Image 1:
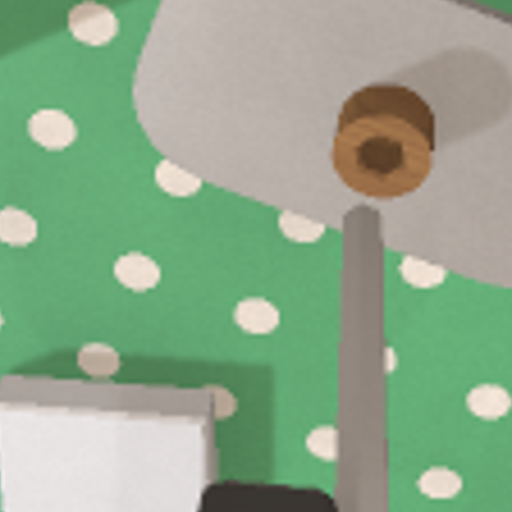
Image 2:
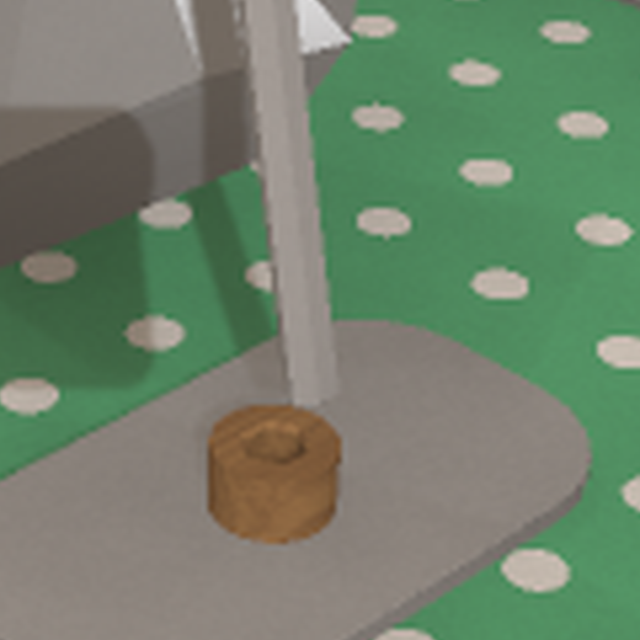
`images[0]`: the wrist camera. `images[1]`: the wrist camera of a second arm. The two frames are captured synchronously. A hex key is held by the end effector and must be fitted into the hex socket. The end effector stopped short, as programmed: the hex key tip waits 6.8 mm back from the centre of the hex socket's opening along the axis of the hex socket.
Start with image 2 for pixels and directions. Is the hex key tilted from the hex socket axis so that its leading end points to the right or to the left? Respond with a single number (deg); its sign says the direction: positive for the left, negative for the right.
-9
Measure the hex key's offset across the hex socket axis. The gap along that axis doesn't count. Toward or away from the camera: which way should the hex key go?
Away from the camera
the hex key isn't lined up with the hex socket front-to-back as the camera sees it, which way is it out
forward, toward the camera
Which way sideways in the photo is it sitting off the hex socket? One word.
right
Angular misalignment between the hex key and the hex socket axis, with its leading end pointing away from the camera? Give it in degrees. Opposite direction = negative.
-9
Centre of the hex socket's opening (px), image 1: (381, 157)
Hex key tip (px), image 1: (363, 220)
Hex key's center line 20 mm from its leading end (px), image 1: (362, 310)
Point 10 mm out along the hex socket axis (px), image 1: (373, 212)
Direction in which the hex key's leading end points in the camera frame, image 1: [-0.04, -0.25, 0.97]
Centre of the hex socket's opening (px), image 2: (275, 442)
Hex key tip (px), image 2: (312, 396)
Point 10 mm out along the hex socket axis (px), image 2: (280, 344)
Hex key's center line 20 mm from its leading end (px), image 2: (286, 169)
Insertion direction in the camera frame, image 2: [-0.01, 0.81, 0.59]
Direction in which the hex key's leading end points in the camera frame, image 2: [0.14, 0.89, 0.43]
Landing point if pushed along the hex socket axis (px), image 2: (308, 462)
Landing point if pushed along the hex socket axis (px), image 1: (368, 183)
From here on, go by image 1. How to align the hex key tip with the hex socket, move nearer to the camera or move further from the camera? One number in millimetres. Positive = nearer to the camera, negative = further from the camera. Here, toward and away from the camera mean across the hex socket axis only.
+3.8
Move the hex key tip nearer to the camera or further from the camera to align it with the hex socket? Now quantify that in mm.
3.8 mm nearer
